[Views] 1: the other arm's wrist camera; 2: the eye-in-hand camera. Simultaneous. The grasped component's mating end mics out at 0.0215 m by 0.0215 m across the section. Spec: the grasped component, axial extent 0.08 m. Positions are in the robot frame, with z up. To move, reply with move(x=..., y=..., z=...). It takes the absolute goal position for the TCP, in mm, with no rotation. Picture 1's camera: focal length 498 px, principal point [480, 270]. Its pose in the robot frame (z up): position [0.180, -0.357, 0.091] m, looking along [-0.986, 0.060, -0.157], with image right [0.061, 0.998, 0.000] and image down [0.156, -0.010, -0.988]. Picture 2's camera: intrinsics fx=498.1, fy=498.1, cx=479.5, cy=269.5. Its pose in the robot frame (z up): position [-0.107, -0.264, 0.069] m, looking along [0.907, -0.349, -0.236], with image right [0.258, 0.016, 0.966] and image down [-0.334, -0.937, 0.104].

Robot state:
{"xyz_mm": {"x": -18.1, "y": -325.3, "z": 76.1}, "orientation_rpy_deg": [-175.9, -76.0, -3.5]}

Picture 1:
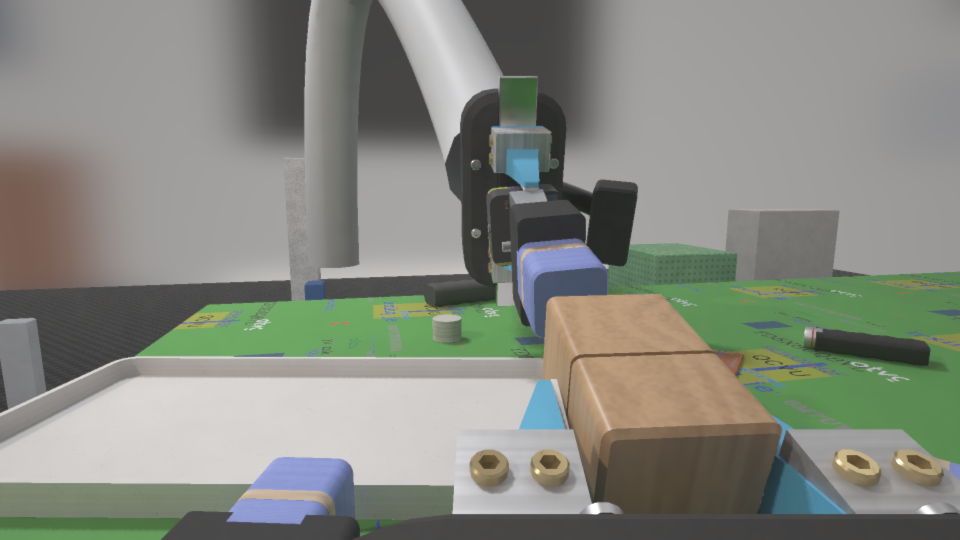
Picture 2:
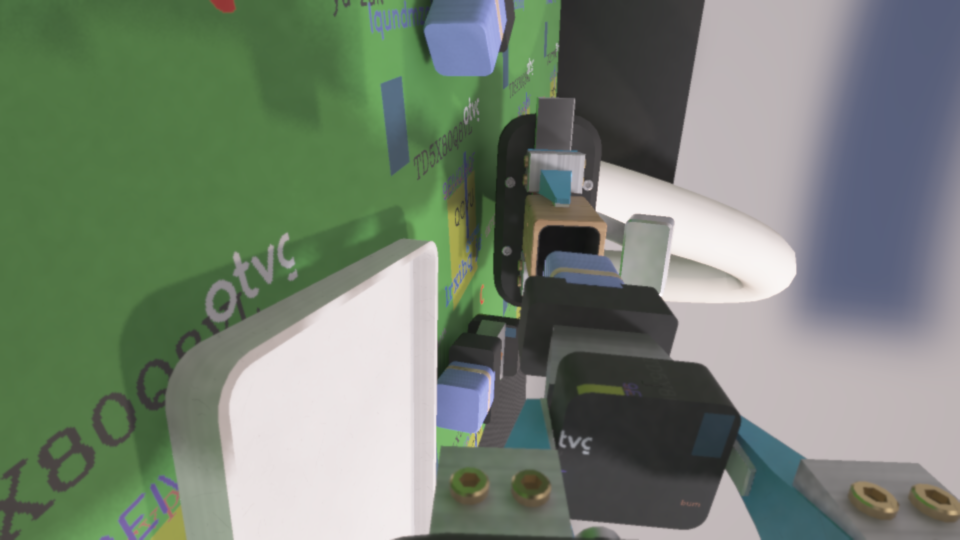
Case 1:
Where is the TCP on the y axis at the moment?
-325.3
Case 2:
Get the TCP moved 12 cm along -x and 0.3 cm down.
move(x=-138.1, y=-325.3, z=73.1)
